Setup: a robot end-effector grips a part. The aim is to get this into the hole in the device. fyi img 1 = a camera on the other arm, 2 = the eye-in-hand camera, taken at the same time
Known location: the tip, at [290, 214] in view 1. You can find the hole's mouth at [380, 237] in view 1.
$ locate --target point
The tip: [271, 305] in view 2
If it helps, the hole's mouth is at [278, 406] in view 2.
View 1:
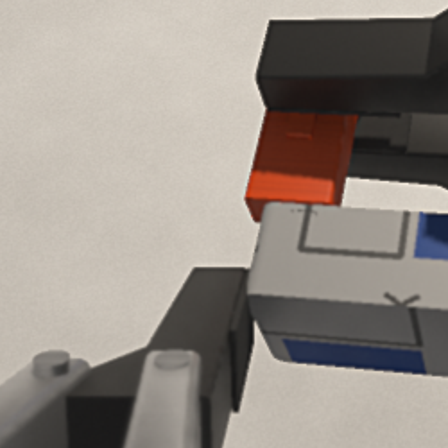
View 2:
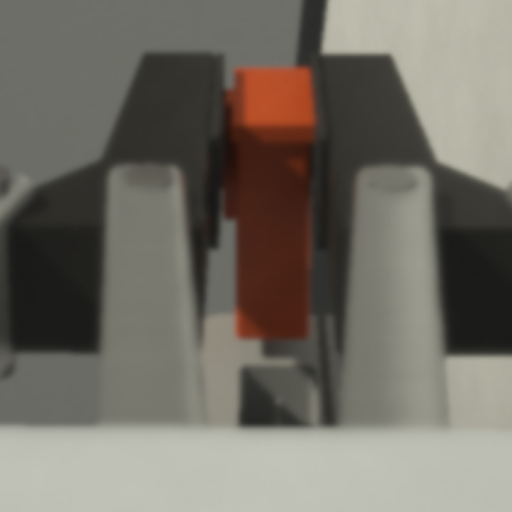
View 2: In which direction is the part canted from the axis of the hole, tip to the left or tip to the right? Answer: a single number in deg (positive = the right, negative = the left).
0
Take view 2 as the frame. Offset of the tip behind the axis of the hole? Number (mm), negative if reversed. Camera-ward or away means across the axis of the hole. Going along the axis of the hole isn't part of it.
16
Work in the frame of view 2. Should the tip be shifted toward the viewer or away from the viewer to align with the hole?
Toward
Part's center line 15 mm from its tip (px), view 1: [306, 139]
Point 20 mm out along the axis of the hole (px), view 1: [395, 136]
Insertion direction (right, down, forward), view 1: [-0.15, 0.81, -0.56]
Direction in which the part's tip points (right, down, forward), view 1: [-0.15, 0.81, -0.56]
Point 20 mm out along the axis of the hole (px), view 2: [279, 238]
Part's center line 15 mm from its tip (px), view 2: [272, 190]
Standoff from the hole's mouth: 3 mm
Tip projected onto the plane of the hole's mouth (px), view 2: [271, 327]
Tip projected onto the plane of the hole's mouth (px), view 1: [287, 228]
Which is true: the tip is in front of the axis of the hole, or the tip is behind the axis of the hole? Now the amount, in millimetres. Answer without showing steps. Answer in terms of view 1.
3 mm behind
